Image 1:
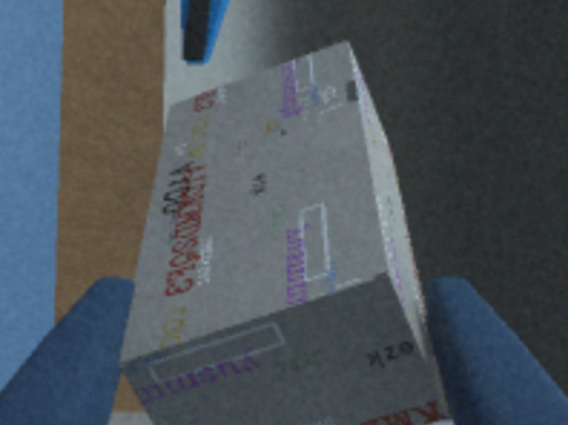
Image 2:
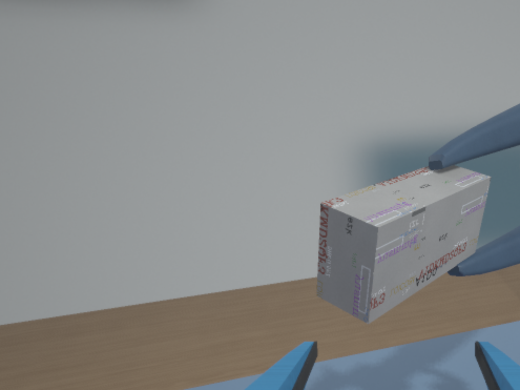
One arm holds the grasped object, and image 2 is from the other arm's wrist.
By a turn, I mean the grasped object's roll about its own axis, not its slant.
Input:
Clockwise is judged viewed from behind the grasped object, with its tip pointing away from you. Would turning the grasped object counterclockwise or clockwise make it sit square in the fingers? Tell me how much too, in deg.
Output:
Clockwise, 21°
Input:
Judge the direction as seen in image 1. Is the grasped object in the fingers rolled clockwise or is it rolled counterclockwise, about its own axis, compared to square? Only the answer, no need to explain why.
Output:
Counterclockwise
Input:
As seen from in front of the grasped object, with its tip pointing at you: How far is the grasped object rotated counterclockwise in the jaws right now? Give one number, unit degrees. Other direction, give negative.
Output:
-21
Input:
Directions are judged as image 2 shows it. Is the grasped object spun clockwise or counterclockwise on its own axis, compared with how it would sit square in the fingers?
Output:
Clockwise
